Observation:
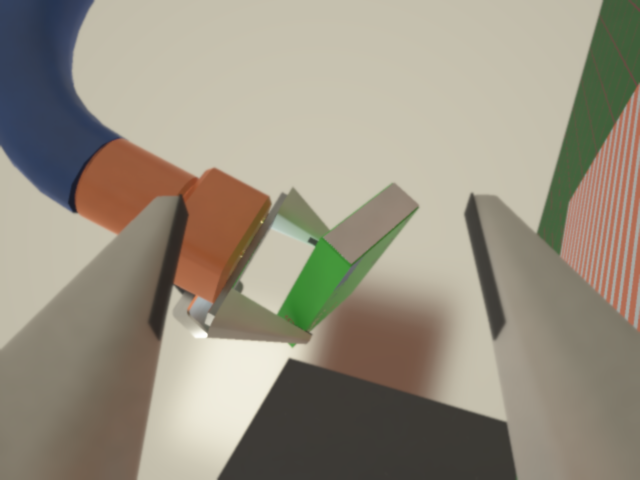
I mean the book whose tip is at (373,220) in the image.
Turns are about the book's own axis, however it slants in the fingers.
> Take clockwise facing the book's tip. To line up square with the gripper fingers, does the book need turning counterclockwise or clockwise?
counterclockwise
